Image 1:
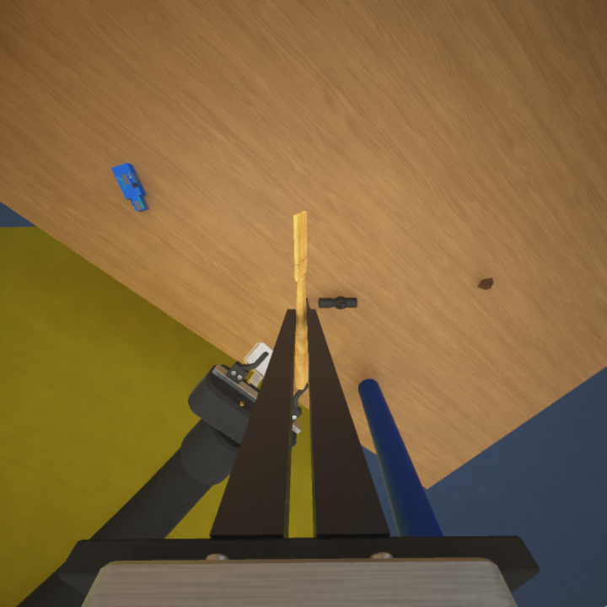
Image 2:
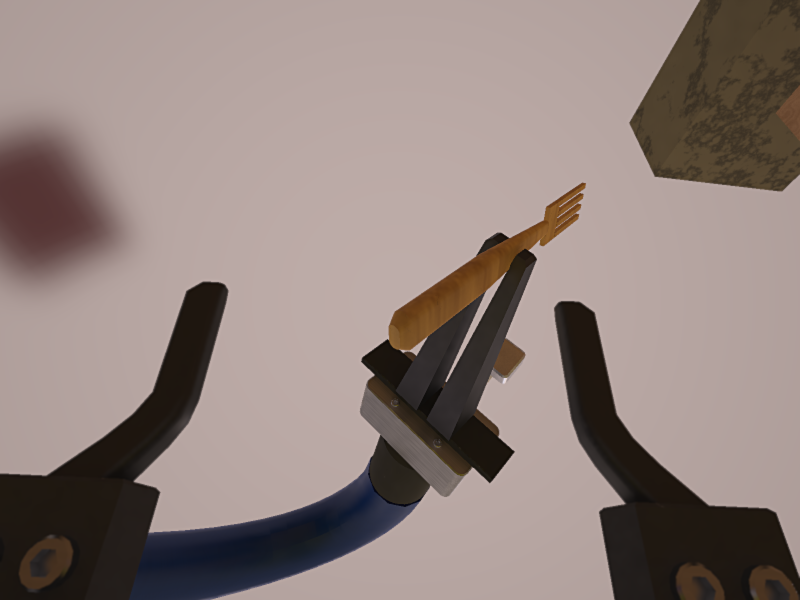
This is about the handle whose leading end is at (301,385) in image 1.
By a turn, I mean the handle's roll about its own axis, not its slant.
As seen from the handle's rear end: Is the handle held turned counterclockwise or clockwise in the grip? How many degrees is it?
Clockwise, 17°
